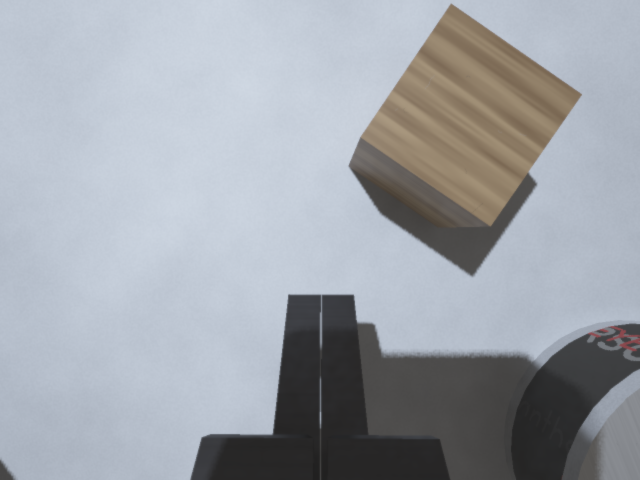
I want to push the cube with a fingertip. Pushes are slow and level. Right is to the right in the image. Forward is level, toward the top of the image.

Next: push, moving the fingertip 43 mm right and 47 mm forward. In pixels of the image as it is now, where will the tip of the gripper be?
(480, 148)

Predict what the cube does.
It slides, and turns counterclockwise by about 35° (seen from above).

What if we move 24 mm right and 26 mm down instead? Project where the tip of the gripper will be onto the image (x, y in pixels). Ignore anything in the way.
(390, 302)

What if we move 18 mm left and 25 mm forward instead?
(254, 232)
